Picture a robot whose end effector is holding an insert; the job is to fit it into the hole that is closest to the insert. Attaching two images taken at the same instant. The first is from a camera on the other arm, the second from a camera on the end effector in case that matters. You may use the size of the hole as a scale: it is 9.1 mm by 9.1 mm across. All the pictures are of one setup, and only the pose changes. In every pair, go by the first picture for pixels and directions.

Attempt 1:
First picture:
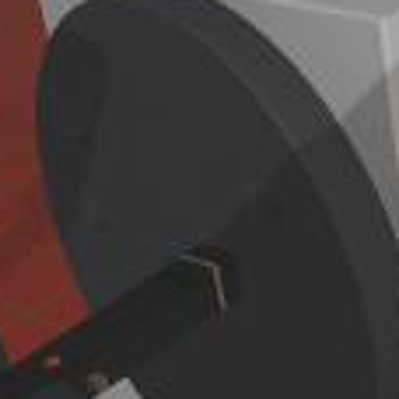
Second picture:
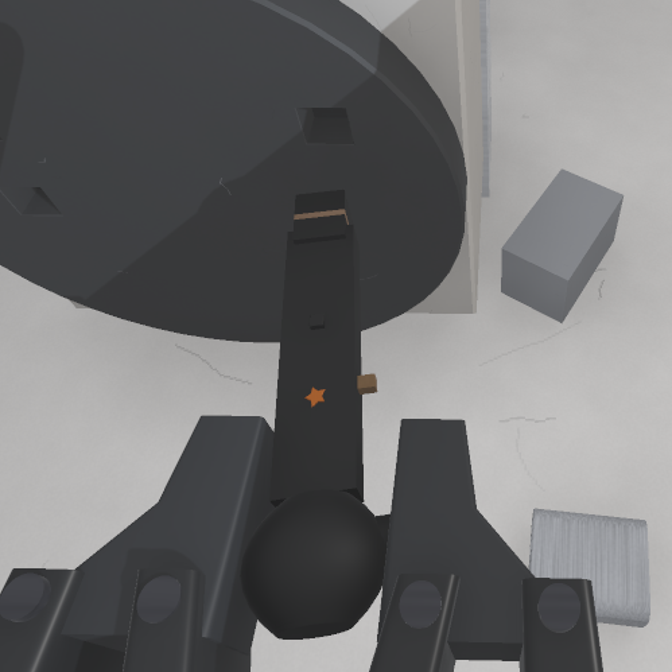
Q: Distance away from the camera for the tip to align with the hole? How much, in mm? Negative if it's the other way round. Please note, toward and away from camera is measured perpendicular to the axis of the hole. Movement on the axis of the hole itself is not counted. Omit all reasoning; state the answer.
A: -4.0
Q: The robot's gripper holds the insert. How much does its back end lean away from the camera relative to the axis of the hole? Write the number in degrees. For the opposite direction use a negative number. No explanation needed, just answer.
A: -8
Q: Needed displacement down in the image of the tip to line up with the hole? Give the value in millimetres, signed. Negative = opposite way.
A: -7.6
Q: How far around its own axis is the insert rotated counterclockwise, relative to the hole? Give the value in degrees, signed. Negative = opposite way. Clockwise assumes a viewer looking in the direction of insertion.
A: 0
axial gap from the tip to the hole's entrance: 12.5 mm

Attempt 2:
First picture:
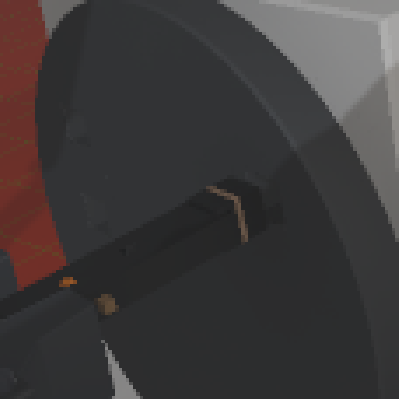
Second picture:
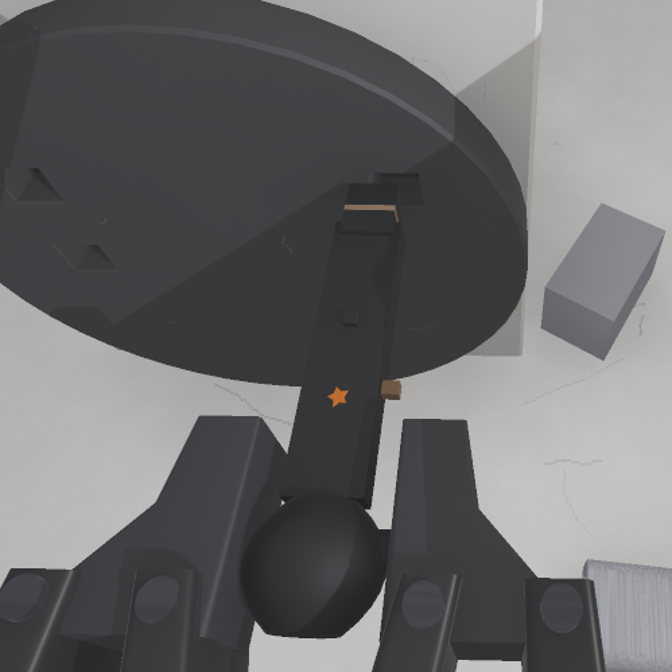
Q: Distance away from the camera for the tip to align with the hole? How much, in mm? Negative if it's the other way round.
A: -3.3
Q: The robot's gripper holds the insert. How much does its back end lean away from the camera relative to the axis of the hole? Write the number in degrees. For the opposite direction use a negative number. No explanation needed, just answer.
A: 2
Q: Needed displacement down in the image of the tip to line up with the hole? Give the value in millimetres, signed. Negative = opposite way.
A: 0.9
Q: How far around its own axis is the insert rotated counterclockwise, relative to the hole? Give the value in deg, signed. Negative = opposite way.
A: 0
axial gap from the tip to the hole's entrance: 1.2 mm

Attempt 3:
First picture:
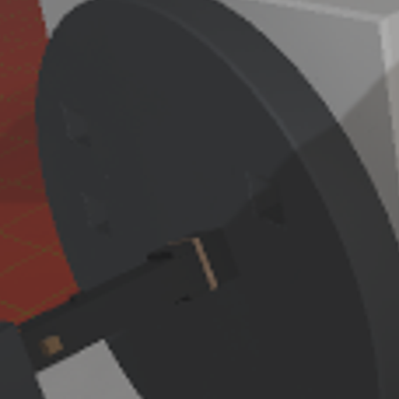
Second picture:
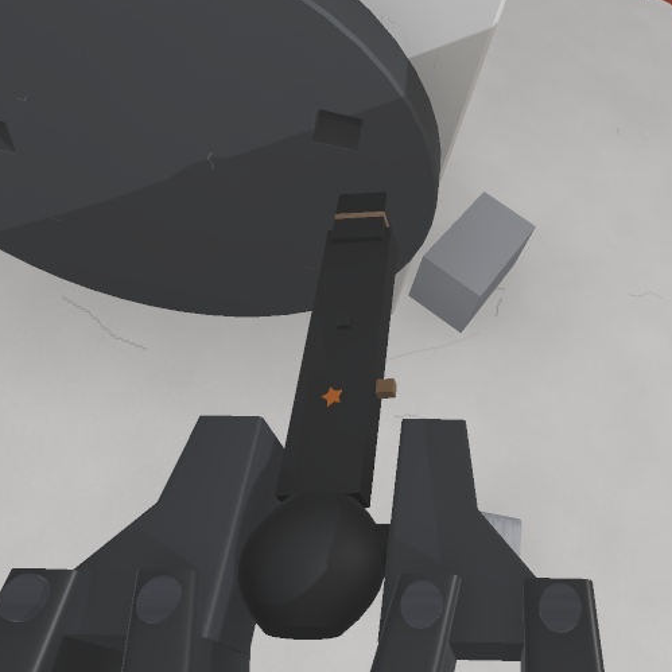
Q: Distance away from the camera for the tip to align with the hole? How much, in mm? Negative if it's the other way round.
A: 7.7
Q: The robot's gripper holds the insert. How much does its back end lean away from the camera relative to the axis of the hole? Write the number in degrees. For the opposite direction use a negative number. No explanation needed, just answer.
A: -1
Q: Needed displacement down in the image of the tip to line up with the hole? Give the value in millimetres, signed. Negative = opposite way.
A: -4.5
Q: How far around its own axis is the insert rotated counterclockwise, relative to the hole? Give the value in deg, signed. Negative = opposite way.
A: 21
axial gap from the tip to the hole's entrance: 18.2 mm

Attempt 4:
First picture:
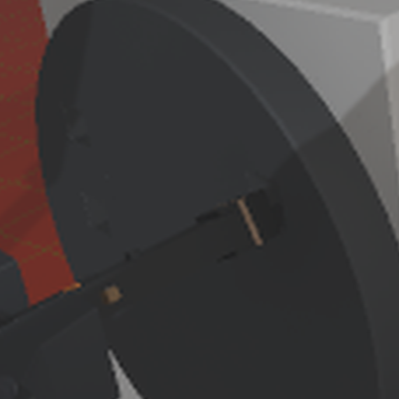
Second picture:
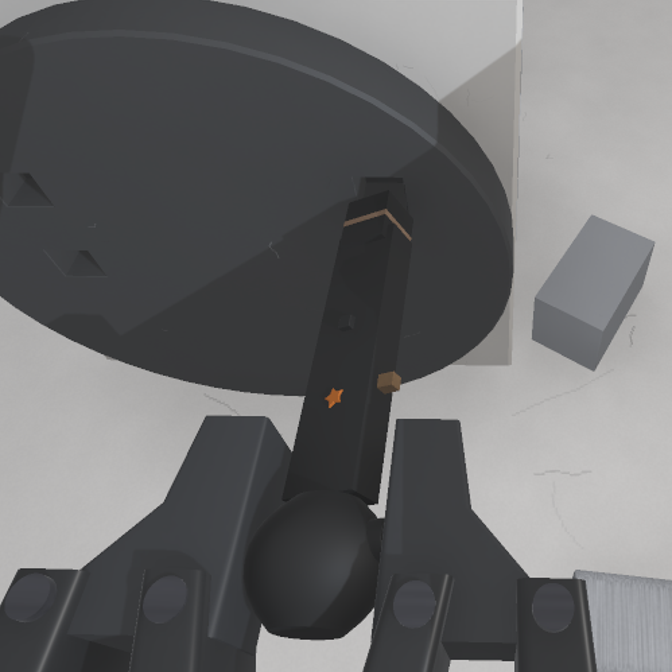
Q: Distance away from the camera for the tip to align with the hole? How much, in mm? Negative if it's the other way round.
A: -1.0
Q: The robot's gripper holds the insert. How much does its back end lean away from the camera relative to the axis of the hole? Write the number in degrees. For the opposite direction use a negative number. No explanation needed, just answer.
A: 0
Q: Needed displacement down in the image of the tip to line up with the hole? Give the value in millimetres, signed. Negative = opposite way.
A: -2.0
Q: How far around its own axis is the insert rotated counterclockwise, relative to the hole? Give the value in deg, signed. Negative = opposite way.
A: 25
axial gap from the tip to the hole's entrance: 1.7 mm
